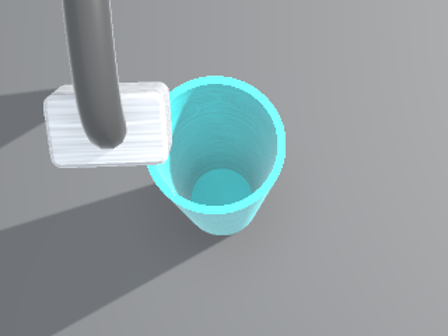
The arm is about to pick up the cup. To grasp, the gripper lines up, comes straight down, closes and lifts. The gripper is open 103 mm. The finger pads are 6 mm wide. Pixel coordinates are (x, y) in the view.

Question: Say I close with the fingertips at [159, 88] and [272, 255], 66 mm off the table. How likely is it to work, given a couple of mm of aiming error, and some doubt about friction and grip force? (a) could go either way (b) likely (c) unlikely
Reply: b
